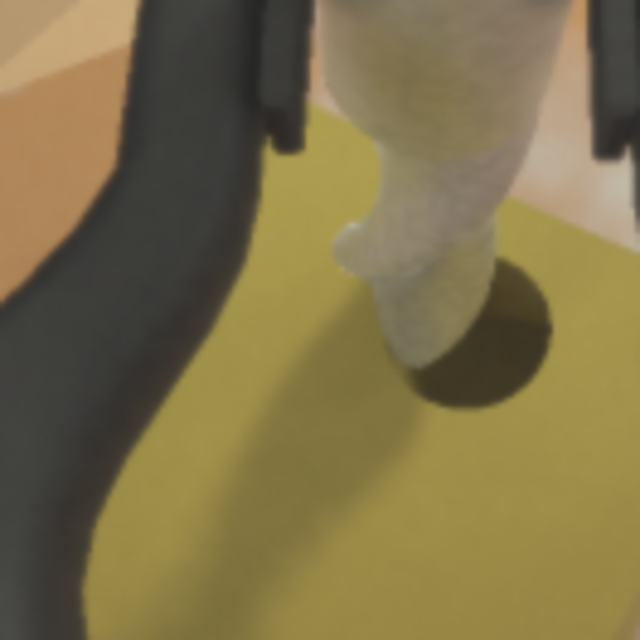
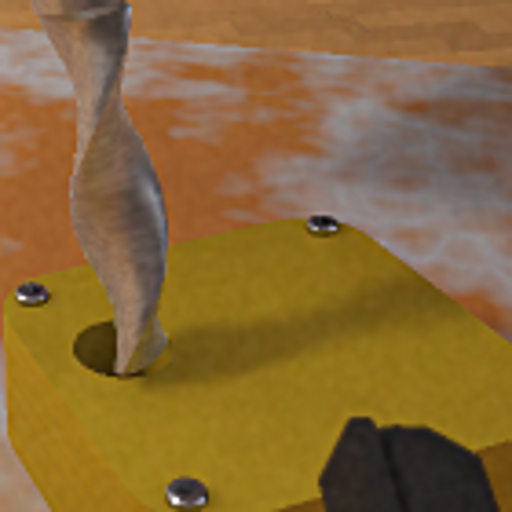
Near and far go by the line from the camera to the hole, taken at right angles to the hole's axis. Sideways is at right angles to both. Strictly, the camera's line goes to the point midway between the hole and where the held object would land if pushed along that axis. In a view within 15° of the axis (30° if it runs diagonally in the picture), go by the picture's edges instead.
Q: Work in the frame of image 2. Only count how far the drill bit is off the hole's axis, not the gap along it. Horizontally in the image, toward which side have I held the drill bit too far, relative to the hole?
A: The right.

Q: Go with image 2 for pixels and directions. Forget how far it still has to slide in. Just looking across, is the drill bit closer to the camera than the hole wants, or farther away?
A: closer

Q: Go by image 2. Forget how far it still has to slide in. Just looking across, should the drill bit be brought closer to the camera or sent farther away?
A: farther away

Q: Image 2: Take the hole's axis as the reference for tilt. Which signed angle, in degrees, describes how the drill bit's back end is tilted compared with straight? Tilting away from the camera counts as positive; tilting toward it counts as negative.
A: +8°

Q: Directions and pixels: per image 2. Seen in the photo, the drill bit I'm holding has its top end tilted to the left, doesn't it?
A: Yes

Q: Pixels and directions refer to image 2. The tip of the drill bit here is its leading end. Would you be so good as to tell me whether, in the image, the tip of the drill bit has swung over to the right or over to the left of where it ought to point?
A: It has swung 10° over to the right.

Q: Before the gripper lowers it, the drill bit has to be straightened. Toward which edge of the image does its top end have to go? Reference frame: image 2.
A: Right
